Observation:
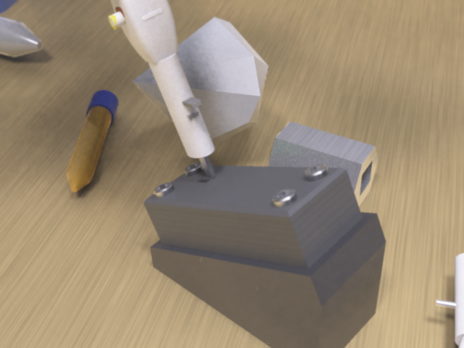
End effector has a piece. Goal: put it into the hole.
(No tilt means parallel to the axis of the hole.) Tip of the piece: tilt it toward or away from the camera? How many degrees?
Toward, 5°

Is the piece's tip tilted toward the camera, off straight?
No.

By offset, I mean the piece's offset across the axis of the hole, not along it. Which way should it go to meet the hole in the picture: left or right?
Left
